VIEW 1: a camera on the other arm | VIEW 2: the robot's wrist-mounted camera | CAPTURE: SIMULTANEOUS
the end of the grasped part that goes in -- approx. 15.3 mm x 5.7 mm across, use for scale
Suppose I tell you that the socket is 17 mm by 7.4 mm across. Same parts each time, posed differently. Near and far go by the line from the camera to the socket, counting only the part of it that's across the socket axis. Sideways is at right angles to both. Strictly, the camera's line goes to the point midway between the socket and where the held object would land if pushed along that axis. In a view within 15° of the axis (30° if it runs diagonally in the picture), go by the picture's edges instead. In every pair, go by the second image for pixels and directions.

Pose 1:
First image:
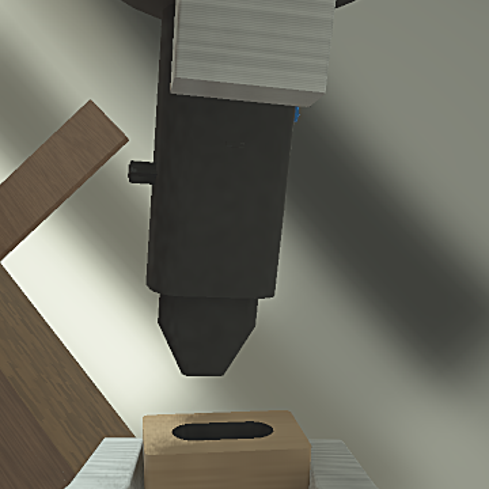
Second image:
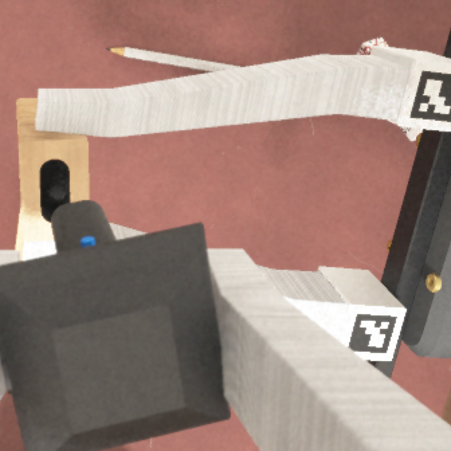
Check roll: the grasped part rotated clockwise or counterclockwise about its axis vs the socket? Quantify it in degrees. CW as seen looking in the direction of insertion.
9° counterclockwise
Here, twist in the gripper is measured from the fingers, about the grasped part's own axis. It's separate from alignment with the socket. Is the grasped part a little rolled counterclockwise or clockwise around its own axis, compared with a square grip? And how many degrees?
9° counterclockwise
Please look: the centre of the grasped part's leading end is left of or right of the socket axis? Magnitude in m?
0.0034 m right

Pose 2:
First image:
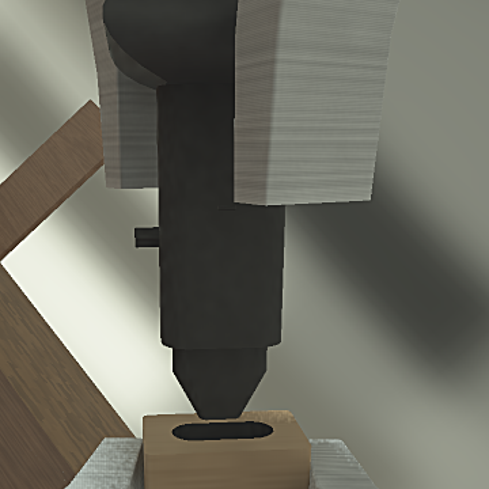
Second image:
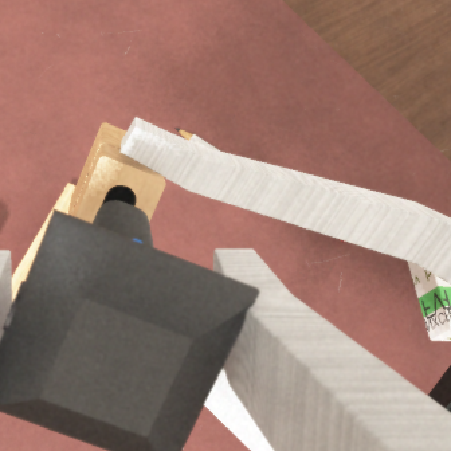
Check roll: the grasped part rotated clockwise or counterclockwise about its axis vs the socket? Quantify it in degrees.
0°
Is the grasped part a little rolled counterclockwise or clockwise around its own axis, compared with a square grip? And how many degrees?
23° clockwise
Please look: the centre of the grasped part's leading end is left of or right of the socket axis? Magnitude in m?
0.0001 m left

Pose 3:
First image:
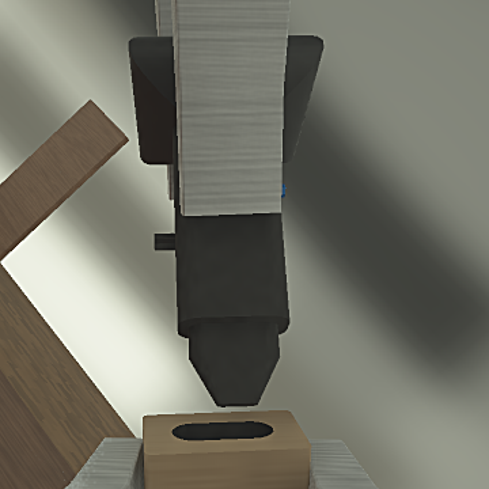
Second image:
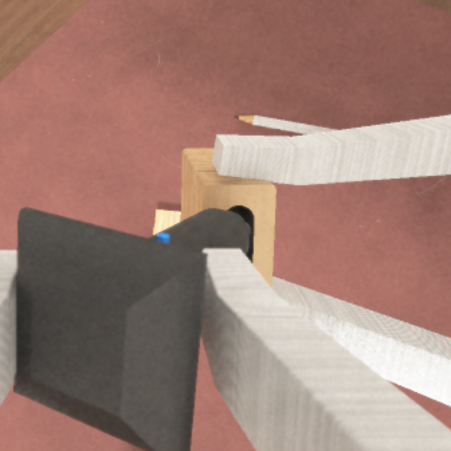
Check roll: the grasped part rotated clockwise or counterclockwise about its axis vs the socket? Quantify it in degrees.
4° clockwise
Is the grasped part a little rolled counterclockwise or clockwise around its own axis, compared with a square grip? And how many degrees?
4° clockwise
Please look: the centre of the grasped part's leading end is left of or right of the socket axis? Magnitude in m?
0.0016 m right

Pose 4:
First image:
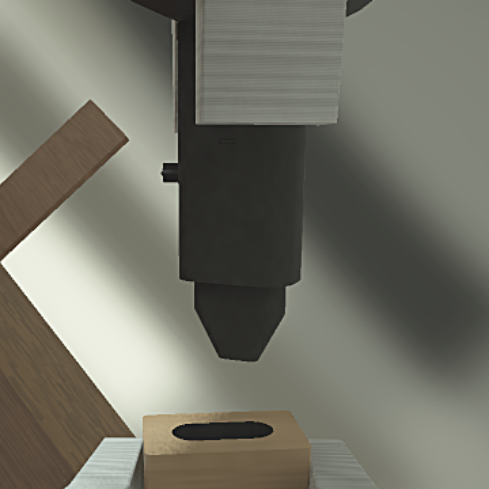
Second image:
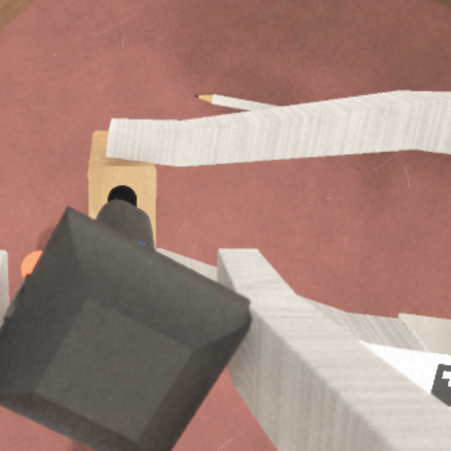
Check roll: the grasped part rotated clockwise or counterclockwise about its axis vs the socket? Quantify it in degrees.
29° clockwise
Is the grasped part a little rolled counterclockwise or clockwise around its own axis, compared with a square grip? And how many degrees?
29° clockwise
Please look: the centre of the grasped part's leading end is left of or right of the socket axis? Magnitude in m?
0.0024 m left
